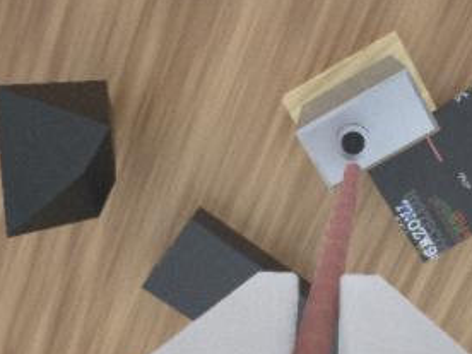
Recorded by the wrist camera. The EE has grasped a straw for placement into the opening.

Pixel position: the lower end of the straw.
[353, 171]
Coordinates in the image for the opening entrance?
[353, 143]
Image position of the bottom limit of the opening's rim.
[353, 154]
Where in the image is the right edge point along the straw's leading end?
[362, 171]
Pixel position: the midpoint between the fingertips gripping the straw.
[318, 290]
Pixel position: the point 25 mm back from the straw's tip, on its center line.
[347, 195]
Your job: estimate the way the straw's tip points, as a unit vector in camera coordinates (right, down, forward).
[0.07, -0.29, 0.95]
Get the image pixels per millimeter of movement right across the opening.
3.5
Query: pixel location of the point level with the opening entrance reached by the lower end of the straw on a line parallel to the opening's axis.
[352, 165]
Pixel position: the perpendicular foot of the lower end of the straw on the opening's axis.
[354, 147]
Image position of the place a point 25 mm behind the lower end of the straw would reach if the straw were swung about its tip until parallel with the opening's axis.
[357, 196]
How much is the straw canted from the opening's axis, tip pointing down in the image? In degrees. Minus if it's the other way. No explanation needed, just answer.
1
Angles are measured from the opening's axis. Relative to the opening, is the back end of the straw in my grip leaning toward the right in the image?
No
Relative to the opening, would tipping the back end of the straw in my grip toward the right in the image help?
Yes
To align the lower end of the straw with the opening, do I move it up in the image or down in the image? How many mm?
7 mm up
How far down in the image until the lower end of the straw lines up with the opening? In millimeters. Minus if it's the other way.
-7
